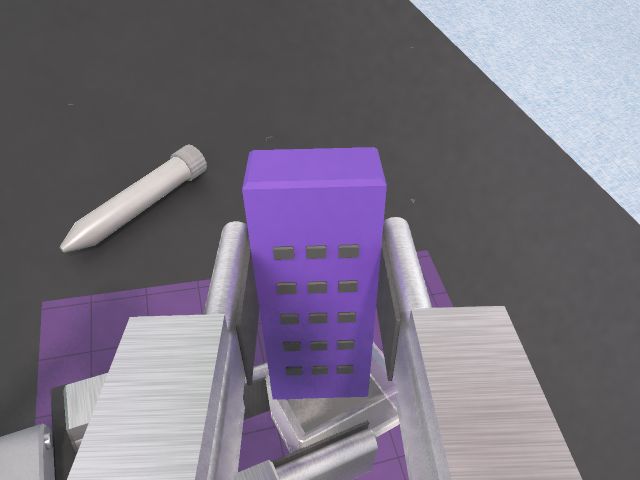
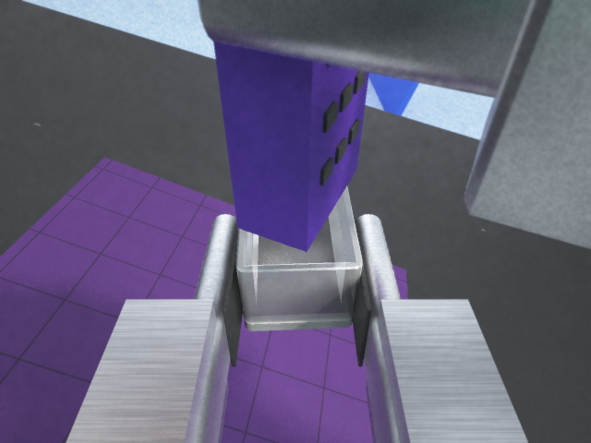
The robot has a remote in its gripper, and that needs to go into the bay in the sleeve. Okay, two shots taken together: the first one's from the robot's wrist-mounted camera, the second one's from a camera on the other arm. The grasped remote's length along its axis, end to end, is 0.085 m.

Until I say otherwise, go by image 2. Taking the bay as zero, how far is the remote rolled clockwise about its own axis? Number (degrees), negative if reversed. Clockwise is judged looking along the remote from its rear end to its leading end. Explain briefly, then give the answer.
Across its leading end, its midline runs from x=274, y=192 to x=329, y=208
Matched to the bay, that would run from x=271, y=201 to x=331, y=199
So it's rolled about 28° clockwise
Final answer: 28
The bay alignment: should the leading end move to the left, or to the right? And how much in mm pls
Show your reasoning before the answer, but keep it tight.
Leading end at x=301, y=200, bay at x=296, y=205
Gap along the axis ≈ 7.9 mm
Pushed straight in, it lands at x=301, y=223
Its miss has a component of 5.4 px to the right
Scale that way ≈ 3.83 px/mm
Offset = 5.4 / 3.83 = 1.4 mm
Final answer: Left, 1.4 mm
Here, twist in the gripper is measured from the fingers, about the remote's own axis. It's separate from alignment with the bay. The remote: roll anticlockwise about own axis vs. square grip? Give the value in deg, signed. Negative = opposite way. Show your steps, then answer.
Across its leading end, its midline runs from x=274, y=192 to x=329, y=208
Square in the fingers, that would run from x=274, y=192 to x=329, y=208
So it's rolled about 0°
Final answer: 0
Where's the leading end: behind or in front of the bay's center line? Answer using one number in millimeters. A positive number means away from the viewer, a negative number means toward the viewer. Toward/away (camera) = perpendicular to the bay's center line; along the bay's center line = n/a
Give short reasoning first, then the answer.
Image 2: leading end at x=301, y=200, bay at x=296, y=205
Image 1: leading end at x=319, y=378, bay at x=335, y=380
Let g be the gap along the axis, d the offset away from image 2's camera, and s the offset to the right in image 2
s ≈ 1.4 mm
In image 2 it looks 1.2 mm out along the axis: 0.75 g + 0.67 d - 0.01 s = 1.2
In image 1 it looks -5.6 mm across the axis (right is positive): 0.88 d + 0.47 s = -5.6
Solving: g = 8.0 mm, d = -7.1 mm
Final answer: -7.1
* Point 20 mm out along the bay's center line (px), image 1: x=336, y=346
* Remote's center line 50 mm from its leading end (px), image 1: x=316, y=273
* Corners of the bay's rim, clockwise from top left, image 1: x=276, y=379, x=362, y=339, x=395, y=382, x=304, y=429
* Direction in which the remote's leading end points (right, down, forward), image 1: [0.01, 0.77, 0.64]
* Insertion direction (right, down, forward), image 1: [0.01, 0.77, 0.64]
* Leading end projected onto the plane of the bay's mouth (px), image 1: x=320, y=391
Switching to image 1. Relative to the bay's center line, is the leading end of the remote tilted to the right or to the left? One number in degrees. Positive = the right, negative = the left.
0
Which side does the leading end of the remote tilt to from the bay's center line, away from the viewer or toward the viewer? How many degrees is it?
0°
